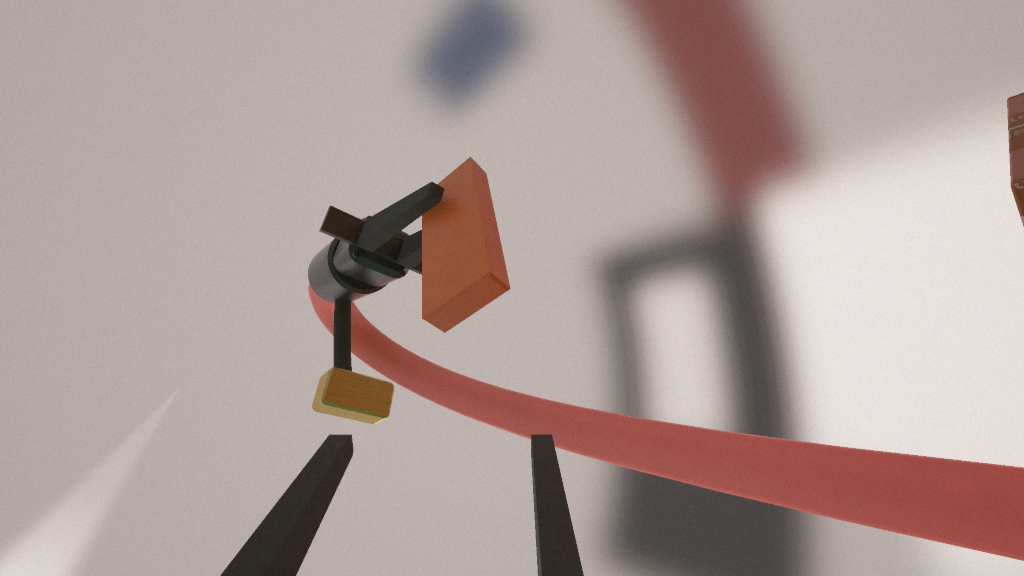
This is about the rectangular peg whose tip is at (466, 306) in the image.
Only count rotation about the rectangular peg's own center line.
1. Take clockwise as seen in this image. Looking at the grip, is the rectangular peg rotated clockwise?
yes
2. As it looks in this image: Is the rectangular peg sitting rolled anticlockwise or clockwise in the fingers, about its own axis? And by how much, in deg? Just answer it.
clockwise, 14.5°
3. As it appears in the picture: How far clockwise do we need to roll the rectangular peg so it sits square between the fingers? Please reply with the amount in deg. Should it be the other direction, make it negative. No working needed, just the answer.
-14.5
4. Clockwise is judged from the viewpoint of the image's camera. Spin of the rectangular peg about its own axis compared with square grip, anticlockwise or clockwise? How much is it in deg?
clockwise, 14.5°
